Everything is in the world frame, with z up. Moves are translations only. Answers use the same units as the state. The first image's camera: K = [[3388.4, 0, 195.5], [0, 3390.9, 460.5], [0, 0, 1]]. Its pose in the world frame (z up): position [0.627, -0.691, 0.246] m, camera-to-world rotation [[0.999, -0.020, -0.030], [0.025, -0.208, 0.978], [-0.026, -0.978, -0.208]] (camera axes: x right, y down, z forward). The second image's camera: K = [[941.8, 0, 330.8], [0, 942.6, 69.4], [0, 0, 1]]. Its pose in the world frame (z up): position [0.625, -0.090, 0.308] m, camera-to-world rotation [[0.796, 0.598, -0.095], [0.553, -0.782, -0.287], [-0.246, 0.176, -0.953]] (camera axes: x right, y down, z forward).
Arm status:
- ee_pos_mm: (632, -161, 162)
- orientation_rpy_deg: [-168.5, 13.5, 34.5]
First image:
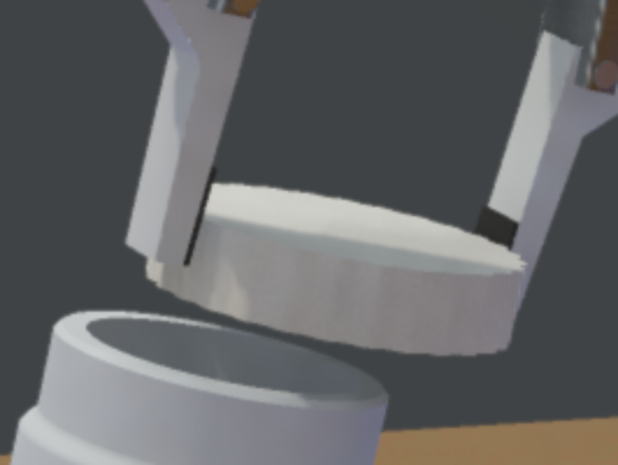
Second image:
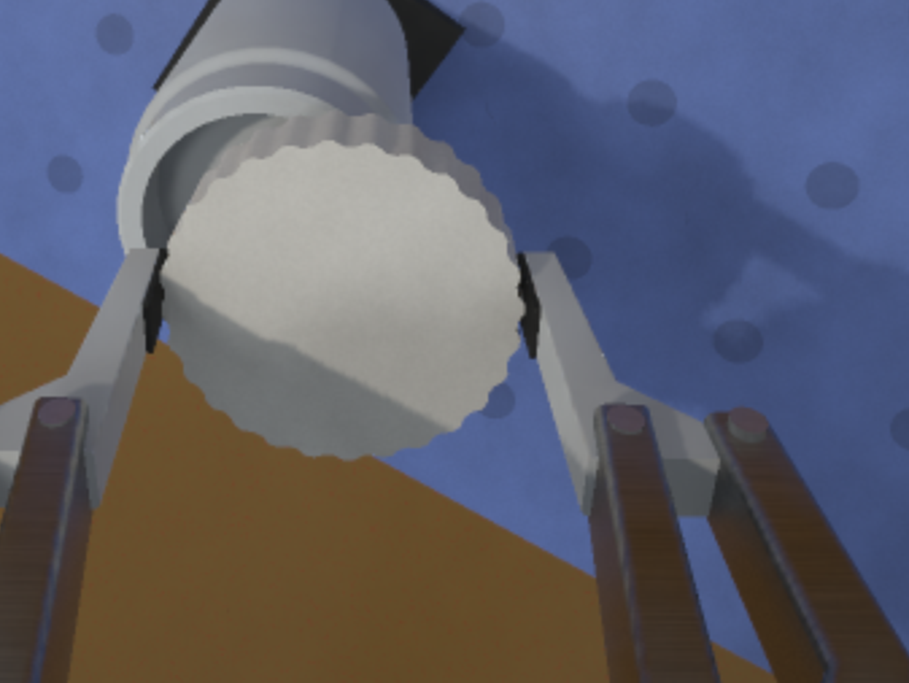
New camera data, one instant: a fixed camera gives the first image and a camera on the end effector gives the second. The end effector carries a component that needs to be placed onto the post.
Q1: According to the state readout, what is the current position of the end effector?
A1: (632, -161, 162)

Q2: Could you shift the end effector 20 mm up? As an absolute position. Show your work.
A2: Now at (632, -161, 162)
Move by (0, 0, 20)
x: 632 + 0 = 632
y: -161 + 0 = -161
z: 162 + 20 = 182
So: (632, -161, 182)

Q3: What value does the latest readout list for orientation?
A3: [-168.5, 13.5, 34.5]
